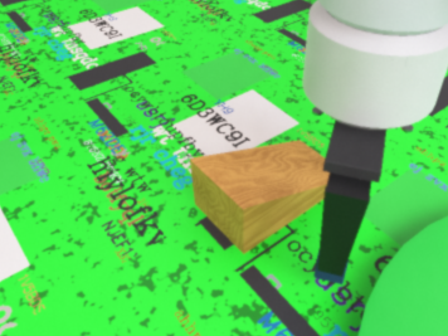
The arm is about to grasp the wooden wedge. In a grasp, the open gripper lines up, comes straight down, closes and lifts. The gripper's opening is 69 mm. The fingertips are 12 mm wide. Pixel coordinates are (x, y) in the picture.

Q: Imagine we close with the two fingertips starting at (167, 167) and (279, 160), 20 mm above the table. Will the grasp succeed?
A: No
